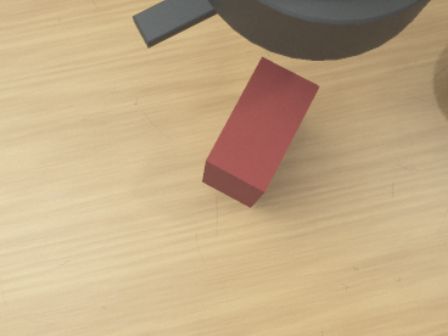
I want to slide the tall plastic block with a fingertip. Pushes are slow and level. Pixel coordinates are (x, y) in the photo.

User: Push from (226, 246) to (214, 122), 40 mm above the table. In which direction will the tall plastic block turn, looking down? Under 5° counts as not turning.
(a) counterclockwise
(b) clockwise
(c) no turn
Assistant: b
